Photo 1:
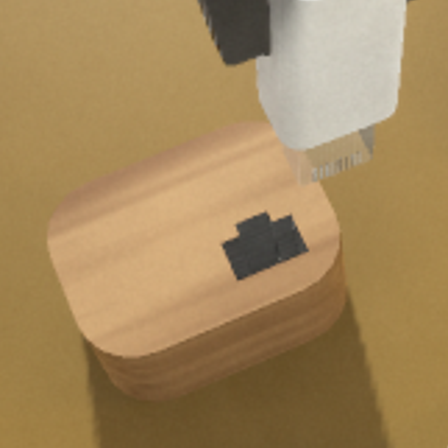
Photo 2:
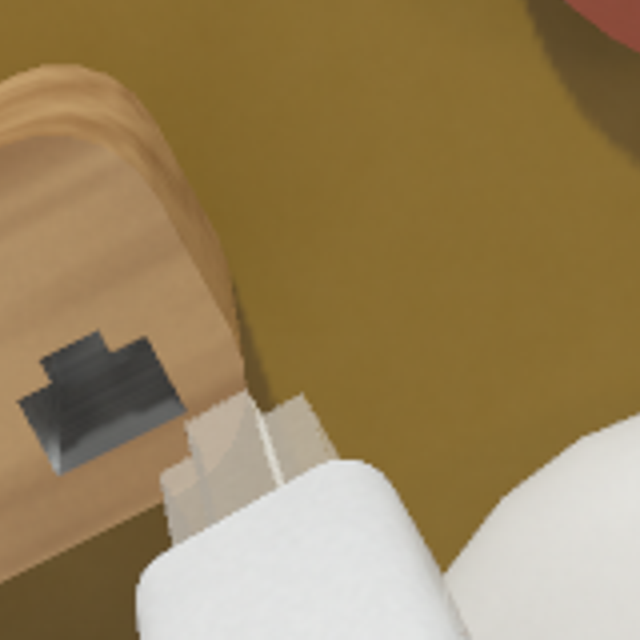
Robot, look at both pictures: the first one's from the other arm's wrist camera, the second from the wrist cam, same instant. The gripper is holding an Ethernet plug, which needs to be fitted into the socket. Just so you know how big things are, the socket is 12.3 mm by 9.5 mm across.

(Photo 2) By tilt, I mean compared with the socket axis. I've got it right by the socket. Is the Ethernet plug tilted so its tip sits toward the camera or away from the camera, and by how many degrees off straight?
Tip away from the camera, 2°

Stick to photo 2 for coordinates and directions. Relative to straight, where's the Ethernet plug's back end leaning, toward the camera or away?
It's leaning toward the camera.

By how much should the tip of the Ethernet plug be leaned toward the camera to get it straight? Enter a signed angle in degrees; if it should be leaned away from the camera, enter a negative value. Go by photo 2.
2°

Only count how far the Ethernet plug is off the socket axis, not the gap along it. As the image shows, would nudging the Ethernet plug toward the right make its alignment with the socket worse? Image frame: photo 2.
Yes

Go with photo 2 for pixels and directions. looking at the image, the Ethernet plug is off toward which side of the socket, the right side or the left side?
the right side

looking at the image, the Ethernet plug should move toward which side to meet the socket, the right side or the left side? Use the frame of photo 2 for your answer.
the left side

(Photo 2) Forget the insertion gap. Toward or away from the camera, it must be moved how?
Away from the camera

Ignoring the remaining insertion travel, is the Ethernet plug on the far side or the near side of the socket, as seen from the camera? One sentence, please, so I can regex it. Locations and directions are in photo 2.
It is on the near side.

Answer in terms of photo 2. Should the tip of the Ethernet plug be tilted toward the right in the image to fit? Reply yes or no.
yes
